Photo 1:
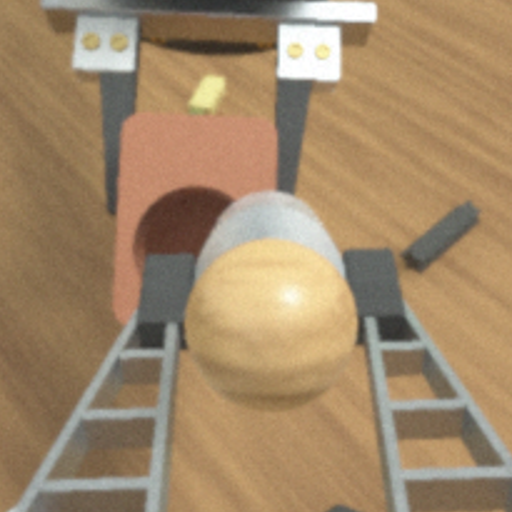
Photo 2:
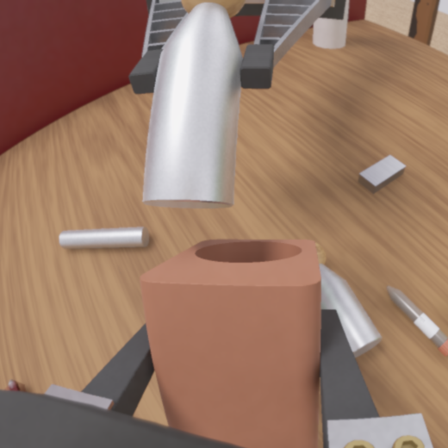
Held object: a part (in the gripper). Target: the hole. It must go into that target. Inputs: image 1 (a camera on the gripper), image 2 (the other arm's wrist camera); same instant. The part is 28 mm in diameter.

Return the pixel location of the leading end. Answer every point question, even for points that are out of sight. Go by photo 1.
(268,248)
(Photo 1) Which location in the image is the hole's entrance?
(195,248)
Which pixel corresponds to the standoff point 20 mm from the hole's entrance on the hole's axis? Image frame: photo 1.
(191,247)
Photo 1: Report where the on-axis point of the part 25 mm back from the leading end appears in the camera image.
(269,265)
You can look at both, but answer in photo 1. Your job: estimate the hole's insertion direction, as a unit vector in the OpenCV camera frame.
[-0.03, 0.08, 1.00]
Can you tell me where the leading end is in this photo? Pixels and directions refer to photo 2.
(188,205)
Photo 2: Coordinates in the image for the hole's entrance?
(248,250)
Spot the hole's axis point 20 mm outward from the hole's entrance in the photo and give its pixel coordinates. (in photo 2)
(247,182)
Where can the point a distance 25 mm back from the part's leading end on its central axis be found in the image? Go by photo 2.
(193,125)
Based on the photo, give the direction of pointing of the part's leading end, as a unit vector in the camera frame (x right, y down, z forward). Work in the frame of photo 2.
[-0.02, 1.00, 0.01]
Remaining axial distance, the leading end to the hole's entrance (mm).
13.7 mm
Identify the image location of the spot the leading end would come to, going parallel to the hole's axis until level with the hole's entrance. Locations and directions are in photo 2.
(190,250)
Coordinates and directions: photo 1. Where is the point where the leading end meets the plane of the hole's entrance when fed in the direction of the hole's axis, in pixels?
(267,249)
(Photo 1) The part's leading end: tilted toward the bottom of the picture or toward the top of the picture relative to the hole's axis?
Up
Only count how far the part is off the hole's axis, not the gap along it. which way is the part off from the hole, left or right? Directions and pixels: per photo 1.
right
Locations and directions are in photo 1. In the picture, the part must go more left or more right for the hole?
More left
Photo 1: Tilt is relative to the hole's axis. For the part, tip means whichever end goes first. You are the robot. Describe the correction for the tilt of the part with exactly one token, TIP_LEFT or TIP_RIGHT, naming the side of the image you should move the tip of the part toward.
TIP_LEFT
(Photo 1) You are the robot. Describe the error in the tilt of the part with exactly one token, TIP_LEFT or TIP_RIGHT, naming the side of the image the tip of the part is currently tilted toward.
TIP_RIGHT
